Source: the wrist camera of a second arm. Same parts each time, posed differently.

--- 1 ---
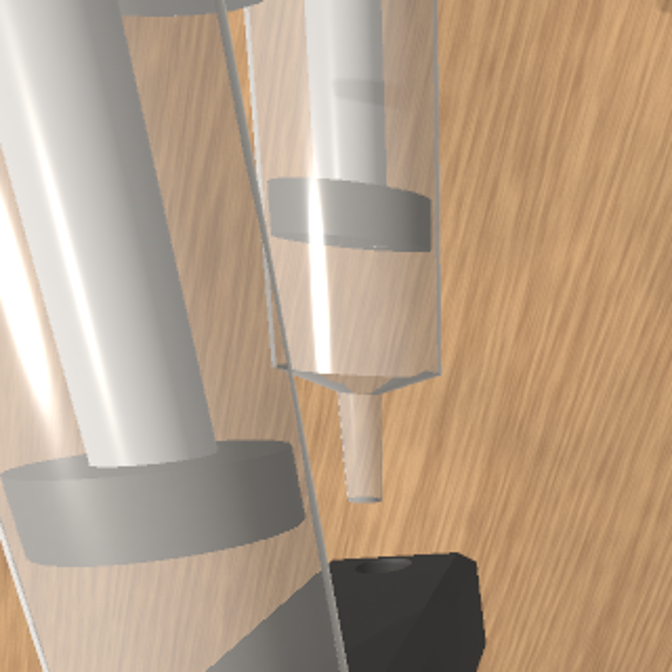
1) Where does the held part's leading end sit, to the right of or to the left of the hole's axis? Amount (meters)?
left, 0.001 m
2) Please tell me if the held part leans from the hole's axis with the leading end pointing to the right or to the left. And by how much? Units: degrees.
left, 7°
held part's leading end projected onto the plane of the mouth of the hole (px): [376, 572]
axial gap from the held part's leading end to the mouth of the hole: 0.011 m

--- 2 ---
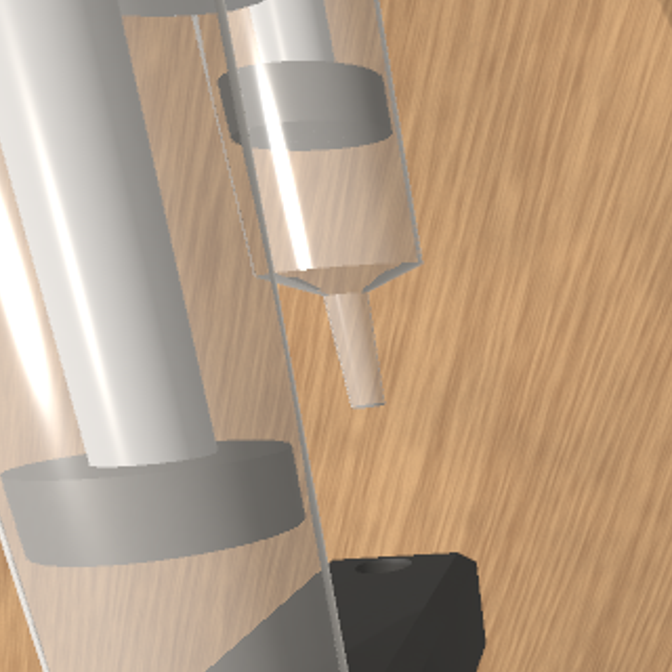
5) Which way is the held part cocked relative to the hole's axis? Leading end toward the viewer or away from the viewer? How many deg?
away, 2°
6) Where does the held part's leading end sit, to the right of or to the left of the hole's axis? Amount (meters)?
right, 0.001 m
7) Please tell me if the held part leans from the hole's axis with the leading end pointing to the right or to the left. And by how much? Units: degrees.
right, 3°
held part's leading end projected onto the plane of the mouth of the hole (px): [393, 564]
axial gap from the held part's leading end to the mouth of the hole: 0.024 m

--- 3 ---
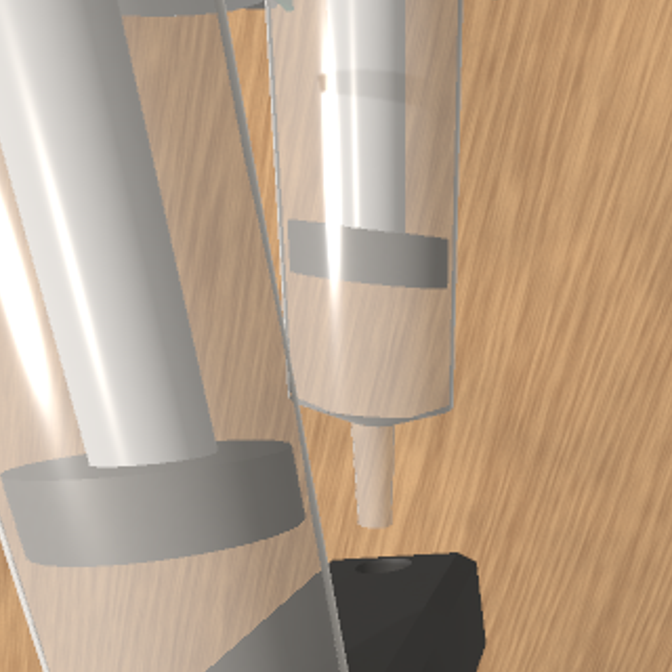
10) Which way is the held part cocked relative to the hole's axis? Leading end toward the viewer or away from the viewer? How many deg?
away, 7°
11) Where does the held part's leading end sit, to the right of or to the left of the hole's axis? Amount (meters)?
0.000 m
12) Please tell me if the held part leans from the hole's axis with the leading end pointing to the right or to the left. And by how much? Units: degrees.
left, 8°
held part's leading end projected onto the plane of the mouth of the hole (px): [382, 567]
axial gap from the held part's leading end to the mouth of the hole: 0.007 m

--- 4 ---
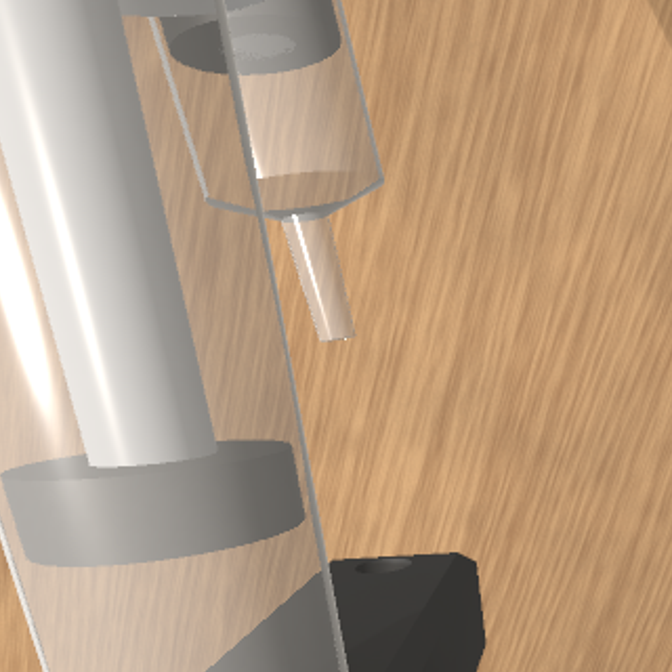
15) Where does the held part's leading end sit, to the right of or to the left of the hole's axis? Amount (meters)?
left, 0.001 m
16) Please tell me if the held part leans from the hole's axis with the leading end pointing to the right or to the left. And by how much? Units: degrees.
right, 6°
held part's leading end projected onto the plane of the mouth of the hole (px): [376, 572]
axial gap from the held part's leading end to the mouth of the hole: 0.033 m

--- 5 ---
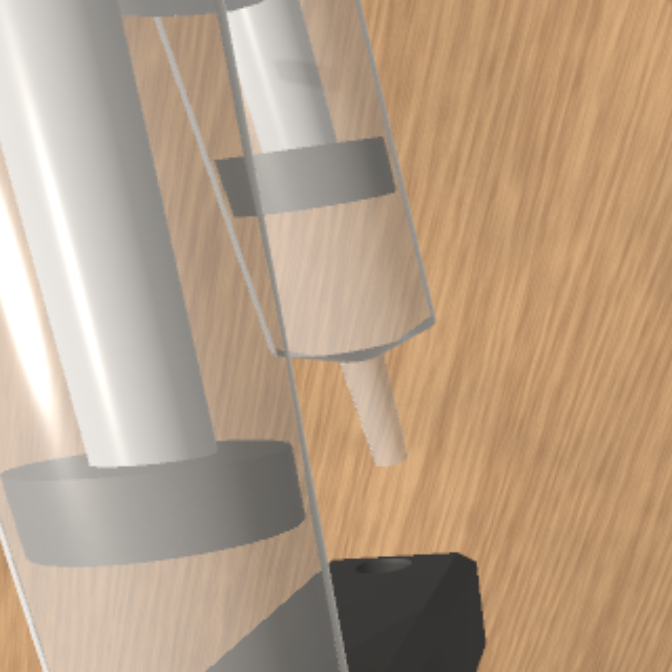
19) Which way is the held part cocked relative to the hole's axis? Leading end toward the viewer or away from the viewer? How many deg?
away, 11°
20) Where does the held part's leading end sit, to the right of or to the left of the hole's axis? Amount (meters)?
right, 0.004 m
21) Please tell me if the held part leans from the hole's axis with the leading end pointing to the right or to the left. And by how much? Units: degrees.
right, 8°
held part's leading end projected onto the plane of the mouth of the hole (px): [407, 565]
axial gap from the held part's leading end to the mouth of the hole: 0.016 m

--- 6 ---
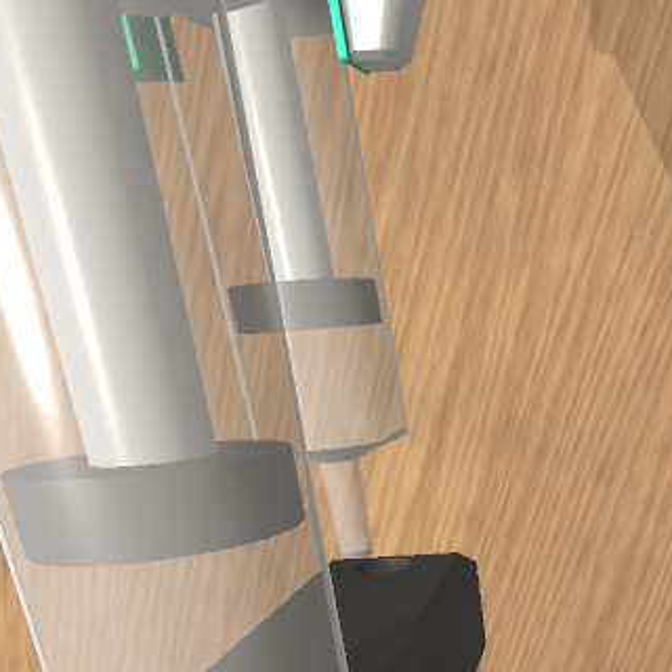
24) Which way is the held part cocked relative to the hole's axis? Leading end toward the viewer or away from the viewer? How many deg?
0°
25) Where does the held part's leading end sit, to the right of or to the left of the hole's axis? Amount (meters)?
left, 0.004 m
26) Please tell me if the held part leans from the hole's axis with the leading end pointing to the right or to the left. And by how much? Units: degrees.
right, 2°
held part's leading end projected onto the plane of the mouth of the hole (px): [358, 559]
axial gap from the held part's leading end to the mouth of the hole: 0.001 m

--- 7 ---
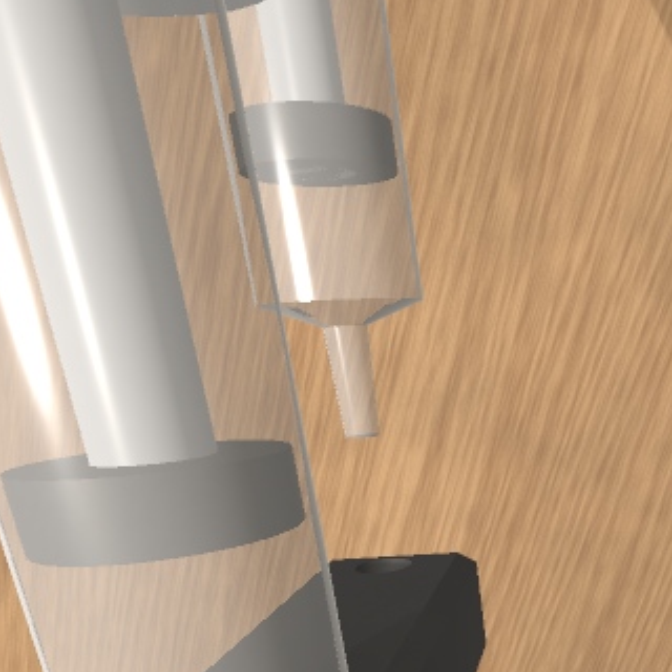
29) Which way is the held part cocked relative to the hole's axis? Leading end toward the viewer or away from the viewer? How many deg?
0°
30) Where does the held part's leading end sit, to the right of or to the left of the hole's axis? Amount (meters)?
0.000 m
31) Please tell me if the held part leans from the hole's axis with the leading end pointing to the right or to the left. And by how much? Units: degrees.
0°
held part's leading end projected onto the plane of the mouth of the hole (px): [383, 565]
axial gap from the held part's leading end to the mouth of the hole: 0.020 m
